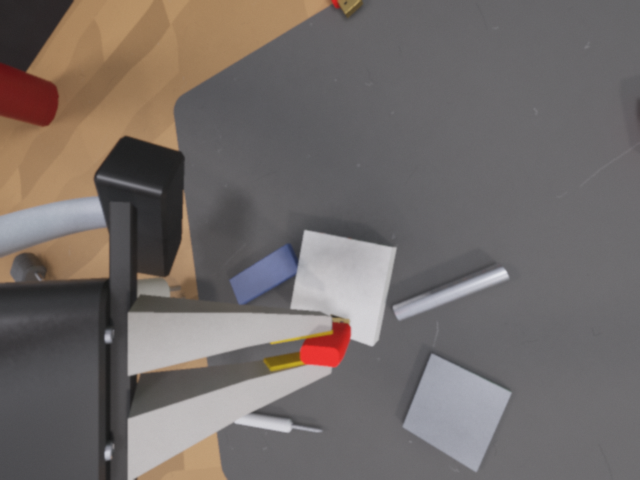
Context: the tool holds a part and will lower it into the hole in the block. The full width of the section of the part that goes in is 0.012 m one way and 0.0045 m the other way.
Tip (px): (338, 322)
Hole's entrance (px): (339, 321)
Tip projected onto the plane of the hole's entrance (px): (348, 315)
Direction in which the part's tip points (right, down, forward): [0.24, -0.05, 0.97]
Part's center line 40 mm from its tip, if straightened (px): (302, 344)
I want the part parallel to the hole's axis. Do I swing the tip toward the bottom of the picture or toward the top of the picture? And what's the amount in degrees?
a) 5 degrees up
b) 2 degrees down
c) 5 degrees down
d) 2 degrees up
c
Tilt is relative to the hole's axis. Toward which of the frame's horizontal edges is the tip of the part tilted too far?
Toward the top edge
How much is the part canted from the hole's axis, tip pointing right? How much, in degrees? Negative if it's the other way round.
-11
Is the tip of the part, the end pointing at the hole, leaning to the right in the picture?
No
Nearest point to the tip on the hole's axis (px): (328, 327)
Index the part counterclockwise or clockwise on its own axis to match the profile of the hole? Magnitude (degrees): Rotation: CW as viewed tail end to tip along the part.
Clockwise, 11 degrees
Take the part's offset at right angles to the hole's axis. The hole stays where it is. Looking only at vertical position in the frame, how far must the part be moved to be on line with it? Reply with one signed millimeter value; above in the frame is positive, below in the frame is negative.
-4 mm
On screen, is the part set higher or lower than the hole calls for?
higher
